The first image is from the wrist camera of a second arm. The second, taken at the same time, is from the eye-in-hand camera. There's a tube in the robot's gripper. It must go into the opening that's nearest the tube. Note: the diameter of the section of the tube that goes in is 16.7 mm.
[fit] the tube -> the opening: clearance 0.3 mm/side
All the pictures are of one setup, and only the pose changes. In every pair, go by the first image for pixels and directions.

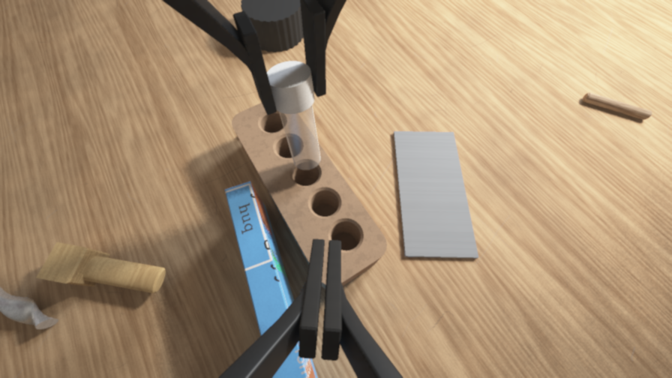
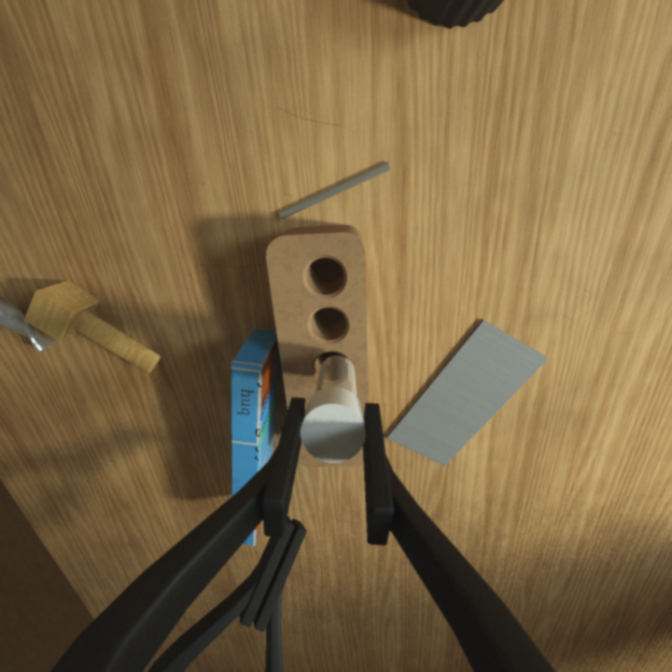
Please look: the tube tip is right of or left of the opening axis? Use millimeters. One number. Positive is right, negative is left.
2.1
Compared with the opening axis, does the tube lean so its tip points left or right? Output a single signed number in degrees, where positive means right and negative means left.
3
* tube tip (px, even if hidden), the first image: (307, 160)

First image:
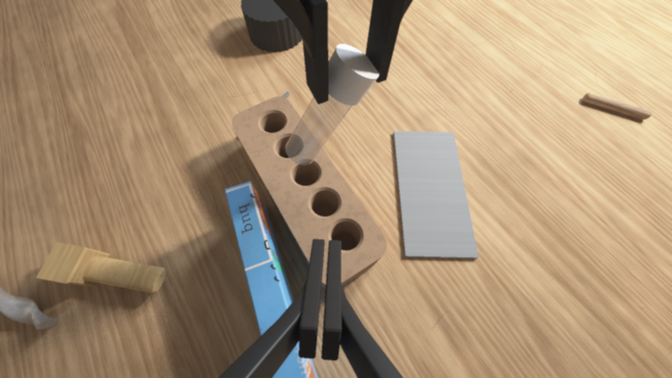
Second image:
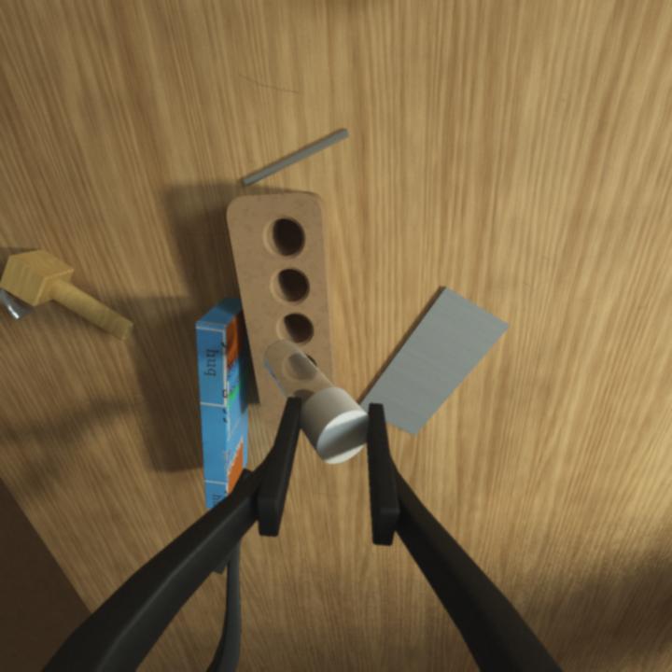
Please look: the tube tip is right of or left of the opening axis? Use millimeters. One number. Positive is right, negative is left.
-1.9
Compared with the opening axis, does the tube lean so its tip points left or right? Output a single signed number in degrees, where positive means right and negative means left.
-30
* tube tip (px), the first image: (299, 153)

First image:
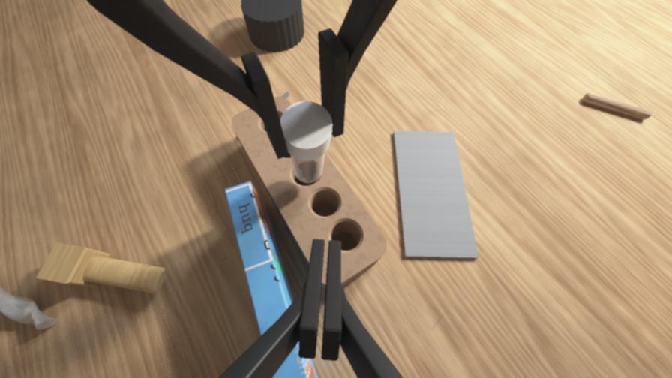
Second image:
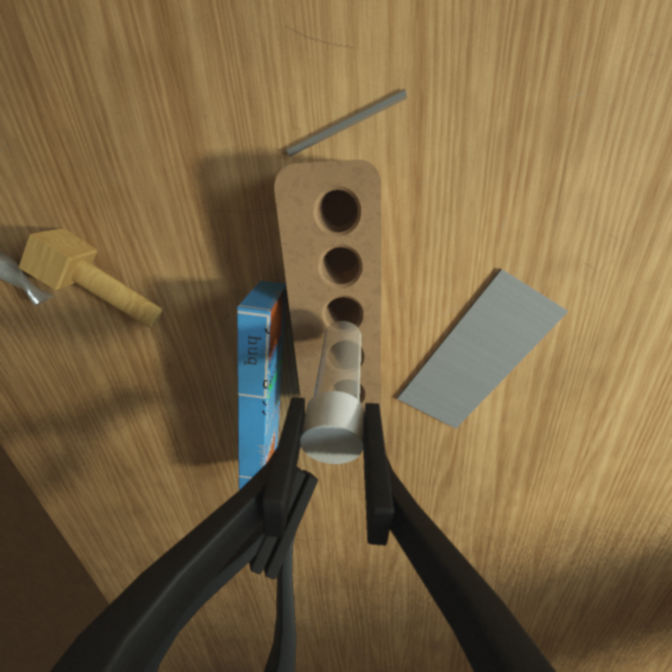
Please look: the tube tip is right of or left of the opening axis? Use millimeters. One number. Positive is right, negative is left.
2.0
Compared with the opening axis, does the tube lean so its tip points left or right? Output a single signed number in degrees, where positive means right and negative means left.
-1
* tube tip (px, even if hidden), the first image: (308, 169)

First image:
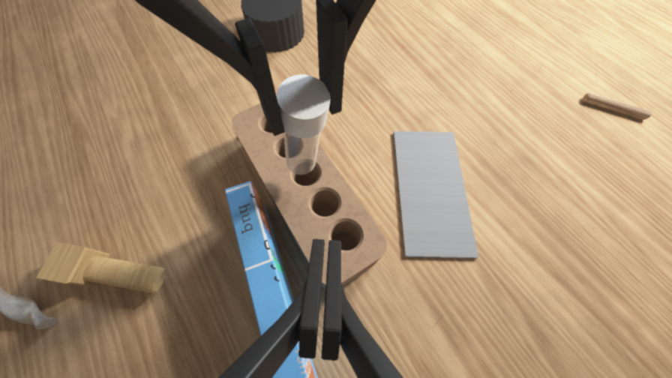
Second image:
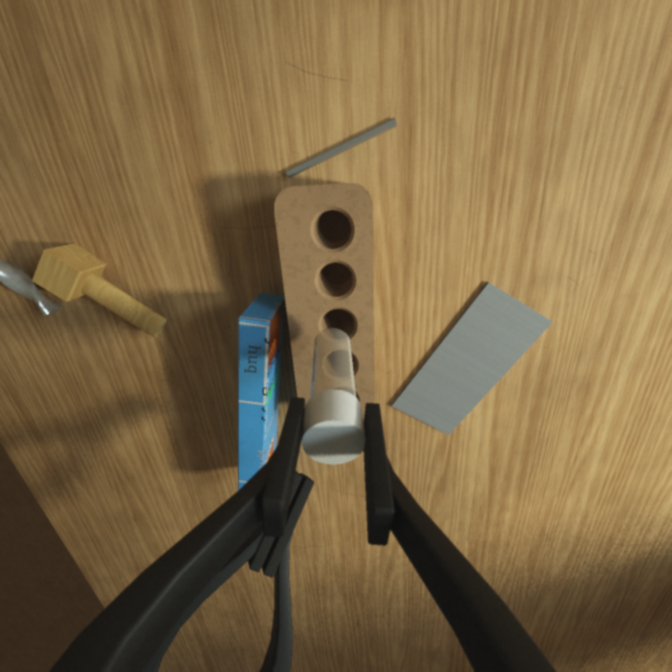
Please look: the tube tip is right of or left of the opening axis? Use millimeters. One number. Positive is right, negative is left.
-1.7
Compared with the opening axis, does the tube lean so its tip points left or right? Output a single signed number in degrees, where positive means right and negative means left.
-5
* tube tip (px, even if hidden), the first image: (300, 161)
